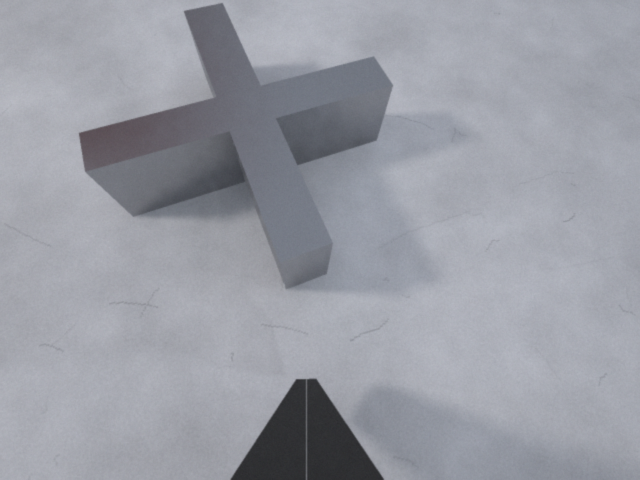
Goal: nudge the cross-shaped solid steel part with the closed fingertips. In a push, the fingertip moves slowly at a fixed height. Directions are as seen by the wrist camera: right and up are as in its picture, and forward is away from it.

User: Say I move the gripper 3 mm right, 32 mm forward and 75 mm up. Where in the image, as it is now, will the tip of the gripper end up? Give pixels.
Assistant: [317, 177]

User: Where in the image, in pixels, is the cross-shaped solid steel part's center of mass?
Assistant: [252, 137]

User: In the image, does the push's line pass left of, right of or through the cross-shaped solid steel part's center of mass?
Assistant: Right of it

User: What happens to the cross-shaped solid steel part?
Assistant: It slides, and turns counterclockwise by about 20° (seen from above).

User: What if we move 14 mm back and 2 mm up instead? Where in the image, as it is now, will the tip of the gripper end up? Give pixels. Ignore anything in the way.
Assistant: [304, 413]
